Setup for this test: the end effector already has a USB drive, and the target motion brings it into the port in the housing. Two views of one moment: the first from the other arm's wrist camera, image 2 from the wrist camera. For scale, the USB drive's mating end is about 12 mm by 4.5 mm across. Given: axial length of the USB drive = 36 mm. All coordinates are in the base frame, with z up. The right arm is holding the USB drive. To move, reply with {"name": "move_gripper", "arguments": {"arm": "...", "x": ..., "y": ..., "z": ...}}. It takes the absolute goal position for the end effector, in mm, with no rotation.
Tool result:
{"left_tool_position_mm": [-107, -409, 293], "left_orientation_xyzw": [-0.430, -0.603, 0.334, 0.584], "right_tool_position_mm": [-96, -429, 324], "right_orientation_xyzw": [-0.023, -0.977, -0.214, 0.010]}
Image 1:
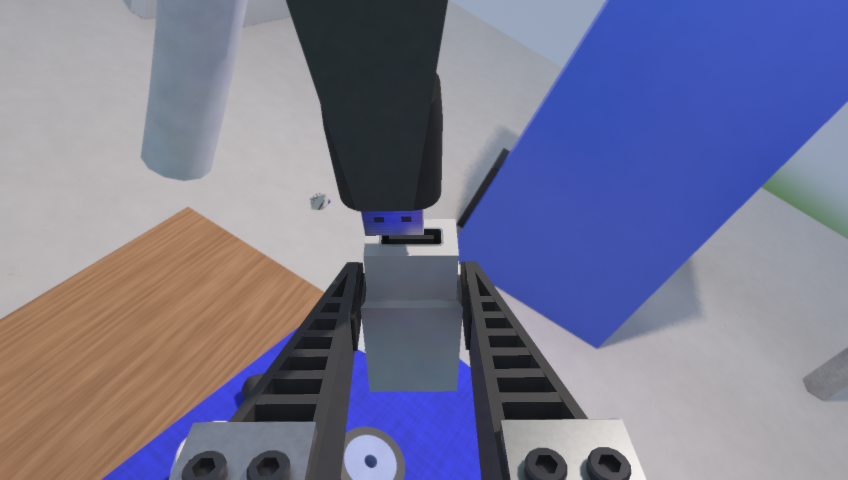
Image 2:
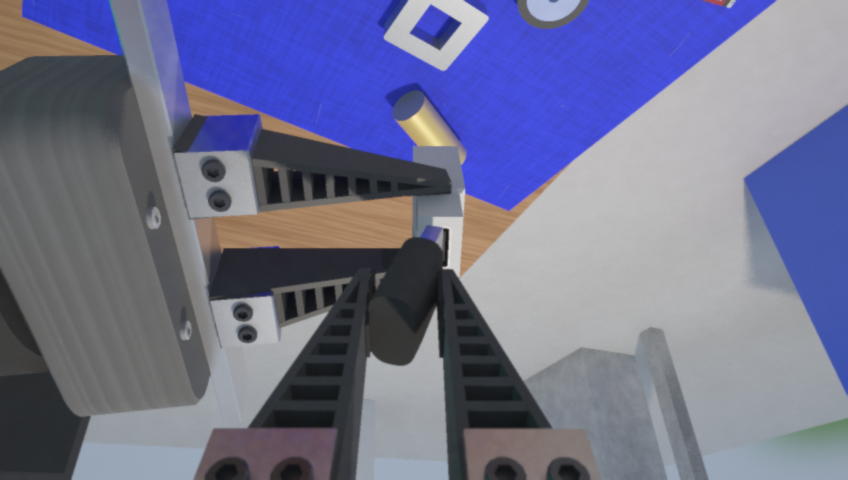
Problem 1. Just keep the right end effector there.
{"name": "move_gripper", "arguments": {"arm": "right", "x": -96, "y": -429, "z": 324}}
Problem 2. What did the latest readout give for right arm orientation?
[-0.023, -0.977, -0.214, 0.010]
